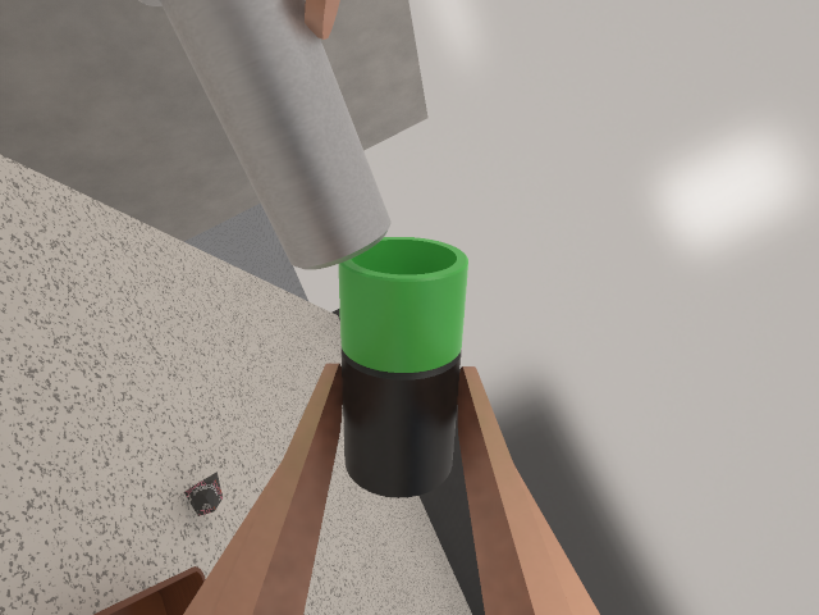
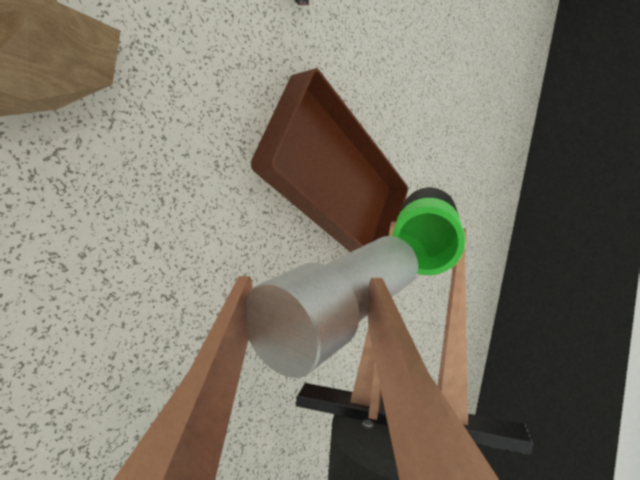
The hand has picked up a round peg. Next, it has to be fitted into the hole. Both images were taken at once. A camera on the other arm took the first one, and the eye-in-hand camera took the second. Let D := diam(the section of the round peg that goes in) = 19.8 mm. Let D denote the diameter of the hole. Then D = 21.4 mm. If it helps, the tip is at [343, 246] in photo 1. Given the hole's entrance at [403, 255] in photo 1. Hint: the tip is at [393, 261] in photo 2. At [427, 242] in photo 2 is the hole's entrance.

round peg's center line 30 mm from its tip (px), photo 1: [268, 78]
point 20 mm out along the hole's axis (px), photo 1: [406, 152]
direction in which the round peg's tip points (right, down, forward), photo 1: [0.34, 0.83, 0.44]
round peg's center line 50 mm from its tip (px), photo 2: [310, 311]
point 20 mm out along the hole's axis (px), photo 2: [426, 258]
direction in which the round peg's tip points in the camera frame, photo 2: [0.59, -0.24, 0.77]
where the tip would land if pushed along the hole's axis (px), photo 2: [394, 258]
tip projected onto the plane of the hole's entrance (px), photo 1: [343, 267]

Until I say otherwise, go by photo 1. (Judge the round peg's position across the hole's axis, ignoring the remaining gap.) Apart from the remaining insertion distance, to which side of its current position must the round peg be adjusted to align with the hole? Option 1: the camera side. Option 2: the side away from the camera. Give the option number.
2

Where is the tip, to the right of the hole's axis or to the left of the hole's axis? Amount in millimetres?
left, 11.6 mm

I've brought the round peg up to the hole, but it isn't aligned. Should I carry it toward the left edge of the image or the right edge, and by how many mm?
The right edge, 11.6 mm

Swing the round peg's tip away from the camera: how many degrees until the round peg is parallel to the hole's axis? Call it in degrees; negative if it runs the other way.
-1

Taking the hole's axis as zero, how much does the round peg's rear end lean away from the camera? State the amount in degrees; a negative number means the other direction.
-1

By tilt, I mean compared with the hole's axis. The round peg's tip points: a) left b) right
b
